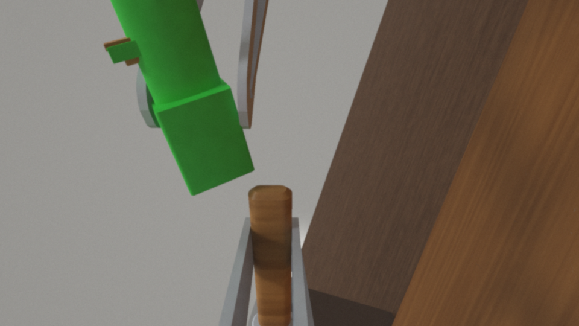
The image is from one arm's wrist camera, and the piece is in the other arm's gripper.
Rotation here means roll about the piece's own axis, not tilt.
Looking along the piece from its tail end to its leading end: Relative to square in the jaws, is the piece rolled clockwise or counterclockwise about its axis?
counterclockwise

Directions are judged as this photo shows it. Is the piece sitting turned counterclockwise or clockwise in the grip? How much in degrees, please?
counterclockwise, 24.1 degrees

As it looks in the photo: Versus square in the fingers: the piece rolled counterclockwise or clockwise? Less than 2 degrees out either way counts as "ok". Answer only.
counterclockwise
